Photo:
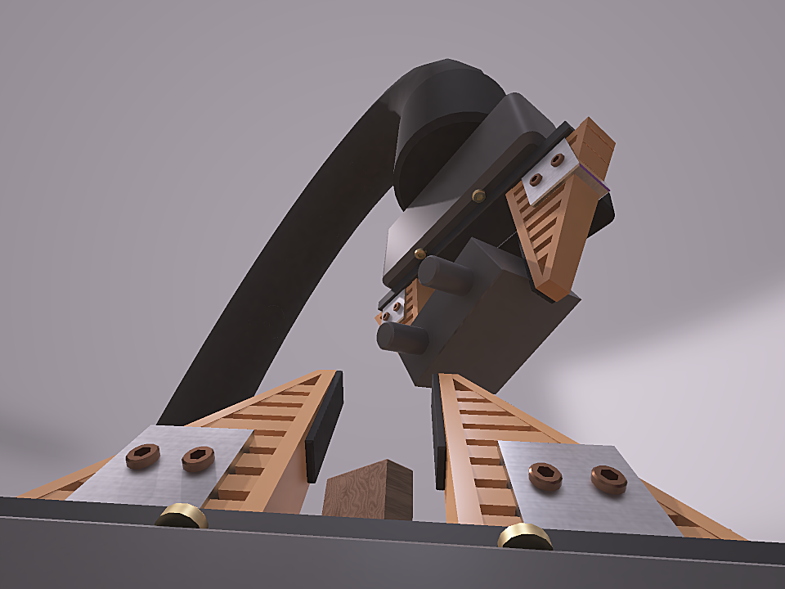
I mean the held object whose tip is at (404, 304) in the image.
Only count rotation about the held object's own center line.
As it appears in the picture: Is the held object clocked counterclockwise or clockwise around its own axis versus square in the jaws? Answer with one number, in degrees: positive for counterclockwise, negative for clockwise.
18
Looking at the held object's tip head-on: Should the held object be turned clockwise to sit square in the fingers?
Yes
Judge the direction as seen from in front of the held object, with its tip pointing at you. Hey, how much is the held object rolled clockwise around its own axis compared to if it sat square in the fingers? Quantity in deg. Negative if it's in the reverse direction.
-18
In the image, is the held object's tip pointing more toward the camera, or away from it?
Toward
